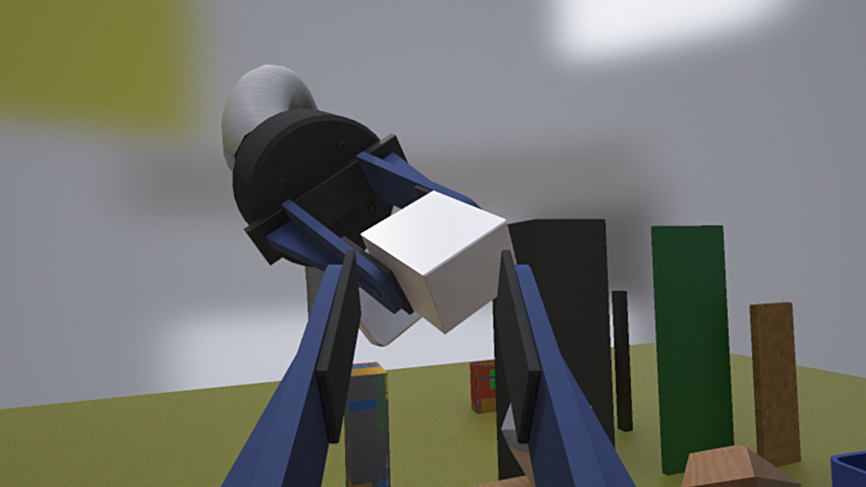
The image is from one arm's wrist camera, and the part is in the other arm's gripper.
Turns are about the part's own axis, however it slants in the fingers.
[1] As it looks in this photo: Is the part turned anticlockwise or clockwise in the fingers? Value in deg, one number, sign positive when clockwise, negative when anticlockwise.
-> +5
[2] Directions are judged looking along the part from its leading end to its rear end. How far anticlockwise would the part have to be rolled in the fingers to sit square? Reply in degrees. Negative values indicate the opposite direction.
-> +5
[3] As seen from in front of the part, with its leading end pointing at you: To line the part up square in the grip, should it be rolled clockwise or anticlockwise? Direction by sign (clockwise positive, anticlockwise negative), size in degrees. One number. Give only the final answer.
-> -5
